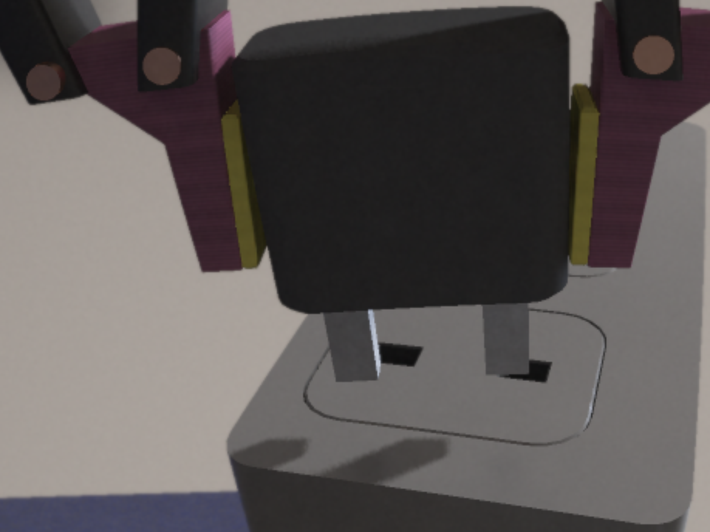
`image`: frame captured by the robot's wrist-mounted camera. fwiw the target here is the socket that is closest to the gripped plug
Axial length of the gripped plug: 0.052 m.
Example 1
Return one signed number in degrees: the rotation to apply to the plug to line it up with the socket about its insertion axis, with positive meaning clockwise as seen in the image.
13
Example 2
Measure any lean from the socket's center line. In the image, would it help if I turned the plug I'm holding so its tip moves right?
No
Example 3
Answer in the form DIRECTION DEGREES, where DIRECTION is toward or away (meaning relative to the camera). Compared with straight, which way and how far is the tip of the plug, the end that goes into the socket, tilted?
away 2
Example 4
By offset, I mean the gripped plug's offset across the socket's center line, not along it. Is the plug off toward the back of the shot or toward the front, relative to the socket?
Toward the front
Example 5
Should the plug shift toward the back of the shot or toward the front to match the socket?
Toward the back
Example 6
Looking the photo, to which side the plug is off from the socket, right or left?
Left
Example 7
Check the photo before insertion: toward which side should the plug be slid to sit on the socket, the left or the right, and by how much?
The right, 4 mm
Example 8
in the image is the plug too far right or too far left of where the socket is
too far left
